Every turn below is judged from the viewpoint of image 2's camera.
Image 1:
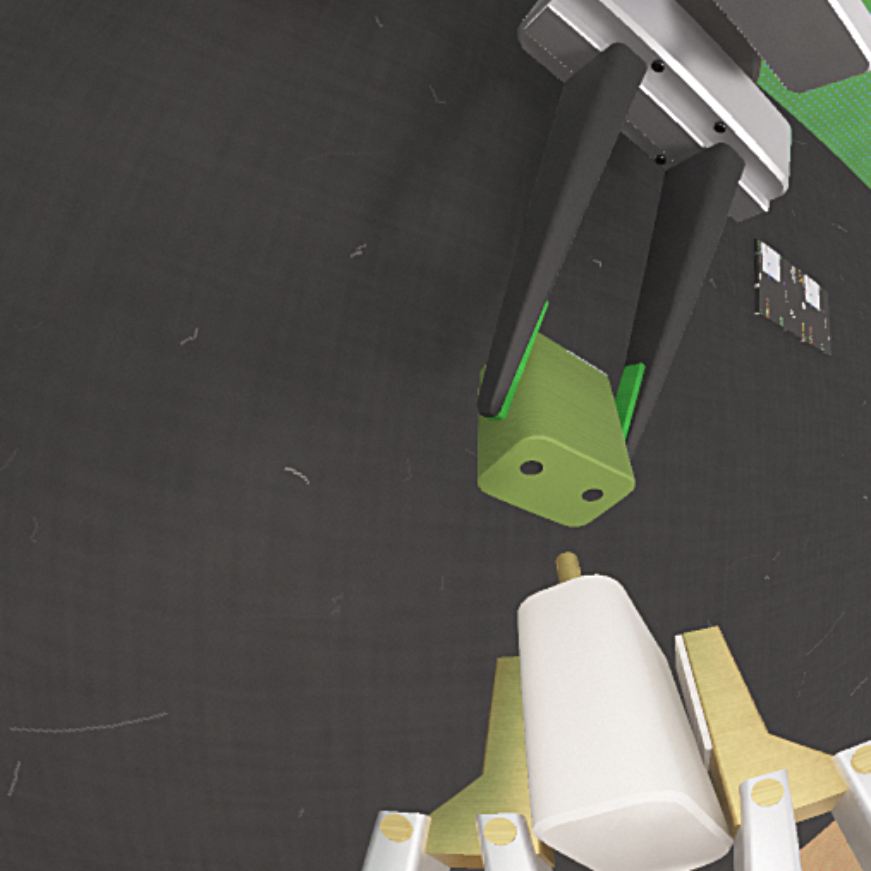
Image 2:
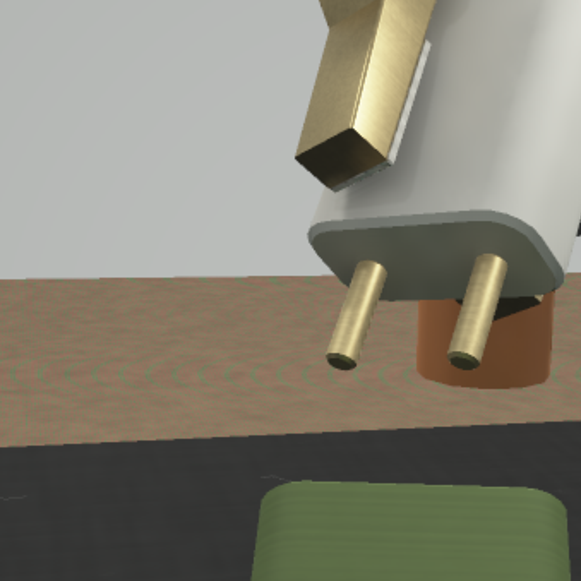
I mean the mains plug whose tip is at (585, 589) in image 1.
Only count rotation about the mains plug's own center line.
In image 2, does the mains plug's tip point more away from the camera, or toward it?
Toward
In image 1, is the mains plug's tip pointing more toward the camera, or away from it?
Away
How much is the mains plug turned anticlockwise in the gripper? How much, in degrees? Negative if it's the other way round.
-16.1
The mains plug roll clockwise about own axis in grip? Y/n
Yes
